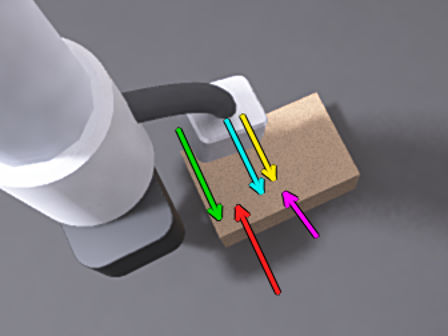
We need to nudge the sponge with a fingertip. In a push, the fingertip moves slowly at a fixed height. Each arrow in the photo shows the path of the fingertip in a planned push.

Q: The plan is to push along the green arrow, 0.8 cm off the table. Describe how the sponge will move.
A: It slides, and turns counterclockwise by about 40° (seen from above).
